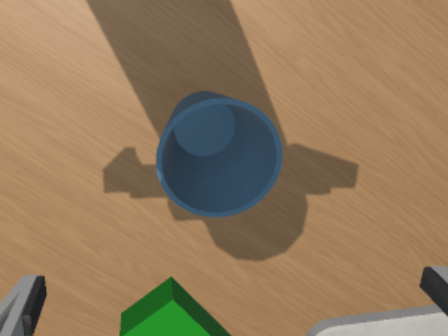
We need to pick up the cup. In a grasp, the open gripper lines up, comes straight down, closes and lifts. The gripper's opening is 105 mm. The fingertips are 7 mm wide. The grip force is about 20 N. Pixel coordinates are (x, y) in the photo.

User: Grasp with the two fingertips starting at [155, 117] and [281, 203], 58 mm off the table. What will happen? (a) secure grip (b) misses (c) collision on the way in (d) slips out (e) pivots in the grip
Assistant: a
